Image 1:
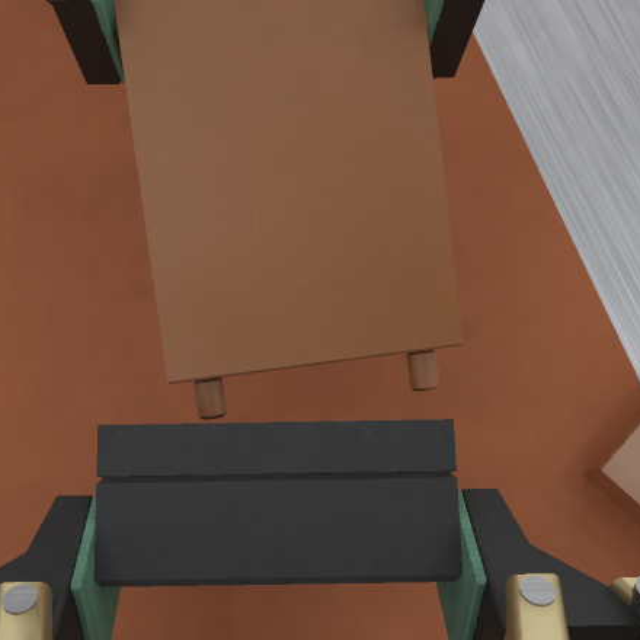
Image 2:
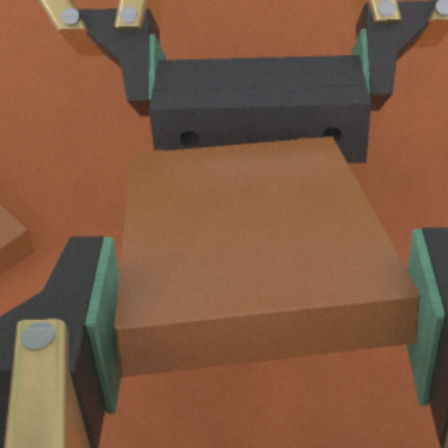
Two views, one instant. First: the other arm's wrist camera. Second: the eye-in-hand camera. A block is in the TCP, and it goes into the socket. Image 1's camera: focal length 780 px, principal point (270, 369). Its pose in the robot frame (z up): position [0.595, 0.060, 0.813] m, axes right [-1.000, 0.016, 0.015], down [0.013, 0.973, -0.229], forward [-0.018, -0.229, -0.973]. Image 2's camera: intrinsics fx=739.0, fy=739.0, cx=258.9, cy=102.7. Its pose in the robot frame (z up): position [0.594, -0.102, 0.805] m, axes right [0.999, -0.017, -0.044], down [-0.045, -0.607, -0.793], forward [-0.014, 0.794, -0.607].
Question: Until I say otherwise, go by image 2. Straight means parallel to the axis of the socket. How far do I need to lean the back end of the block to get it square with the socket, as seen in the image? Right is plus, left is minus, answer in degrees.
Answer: -6°
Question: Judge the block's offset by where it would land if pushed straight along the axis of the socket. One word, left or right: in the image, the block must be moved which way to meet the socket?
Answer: right
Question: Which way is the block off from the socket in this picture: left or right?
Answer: left
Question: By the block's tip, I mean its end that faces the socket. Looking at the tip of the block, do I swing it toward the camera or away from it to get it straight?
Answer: Toward
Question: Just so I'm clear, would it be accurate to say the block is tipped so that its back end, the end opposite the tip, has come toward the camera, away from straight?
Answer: Yes
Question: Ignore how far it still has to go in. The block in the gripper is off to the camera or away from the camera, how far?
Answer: Away from the camera, 1.3 mm.
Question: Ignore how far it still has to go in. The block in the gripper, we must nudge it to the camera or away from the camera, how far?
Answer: To the camera, 1.3 mm.
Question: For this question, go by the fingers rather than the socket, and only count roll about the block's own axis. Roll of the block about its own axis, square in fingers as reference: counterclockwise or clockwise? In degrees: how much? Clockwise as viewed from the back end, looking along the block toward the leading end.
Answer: 1 degree counterclockwise
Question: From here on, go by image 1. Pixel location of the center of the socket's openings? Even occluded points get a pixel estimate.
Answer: (275, 428)
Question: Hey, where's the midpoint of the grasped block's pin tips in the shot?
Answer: (319, 403)
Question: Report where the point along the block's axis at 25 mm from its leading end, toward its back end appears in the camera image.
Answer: (299, 253)
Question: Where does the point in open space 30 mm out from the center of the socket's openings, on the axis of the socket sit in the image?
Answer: (272, 254)
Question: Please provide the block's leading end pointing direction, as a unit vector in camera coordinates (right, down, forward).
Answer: [0.13, 0.99, 0.07]
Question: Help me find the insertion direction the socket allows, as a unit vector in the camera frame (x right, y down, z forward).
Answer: [0.02, 0.98, -0.19]
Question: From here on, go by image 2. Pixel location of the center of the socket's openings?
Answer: (260, 137)
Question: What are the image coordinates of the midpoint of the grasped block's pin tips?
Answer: (231, 151)
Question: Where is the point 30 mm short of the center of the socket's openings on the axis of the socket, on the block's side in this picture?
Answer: (262, 221)
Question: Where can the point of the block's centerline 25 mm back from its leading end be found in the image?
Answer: (241, 198)
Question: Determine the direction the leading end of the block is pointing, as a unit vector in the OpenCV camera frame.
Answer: [-0.12, -0.34, 0.93]
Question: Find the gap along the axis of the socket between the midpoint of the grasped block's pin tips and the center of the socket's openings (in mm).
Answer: 4.2
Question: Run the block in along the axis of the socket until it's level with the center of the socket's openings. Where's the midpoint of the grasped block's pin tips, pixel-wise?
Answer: (231, 141)
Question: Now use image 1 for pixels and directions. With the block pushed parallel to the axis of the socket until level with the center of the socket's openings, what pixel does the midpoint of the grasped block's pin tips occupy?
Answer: (319, 428)
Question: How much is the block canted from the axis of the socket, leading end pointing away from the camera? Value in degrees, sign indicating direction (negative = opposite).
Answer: +15
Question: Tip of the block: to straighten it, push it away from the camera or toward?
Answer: Toward
